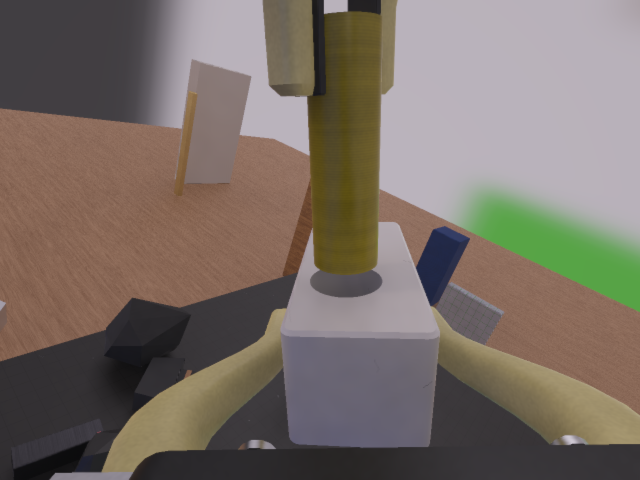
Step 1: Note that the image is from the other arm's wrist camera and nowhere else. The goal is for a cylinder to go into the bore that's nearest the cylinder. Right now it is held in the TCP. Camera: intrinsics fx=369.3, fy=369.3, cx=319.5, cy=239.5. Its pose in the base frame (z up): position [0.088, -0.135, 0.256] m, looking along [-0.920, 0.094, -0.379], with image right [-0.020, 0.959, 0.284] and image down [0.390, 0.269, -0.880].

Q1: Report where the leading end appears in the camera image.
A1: (345, 261)
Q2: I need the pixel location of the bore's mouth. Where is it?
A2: (345, 279)
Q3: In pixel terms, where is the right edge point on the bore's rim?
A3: (382, 279)
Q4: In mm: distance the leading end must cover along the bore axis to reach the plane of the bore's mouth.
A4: 5.2 mm
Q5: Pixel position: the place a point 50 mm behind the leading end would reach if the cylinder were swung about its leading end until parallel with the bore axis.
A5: (343, 36)
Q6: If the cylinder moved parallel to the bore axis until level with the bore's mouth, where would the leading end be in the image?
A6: (345, 279)
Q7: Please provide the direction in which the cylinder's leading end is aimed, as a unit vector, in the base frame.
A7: [0.05, 0.32, -0.95]
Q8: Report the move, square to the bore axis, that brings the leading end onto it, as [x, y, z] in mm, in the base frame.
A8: [0.0, 0.0, 0.0]
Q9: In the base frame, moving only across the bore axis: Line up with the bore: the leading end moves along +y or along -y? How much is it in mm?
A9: 0.0 mm
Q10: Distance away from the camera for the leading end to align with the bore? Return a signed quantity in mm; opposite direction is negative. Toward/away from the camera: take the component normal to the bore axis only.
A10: 0.0
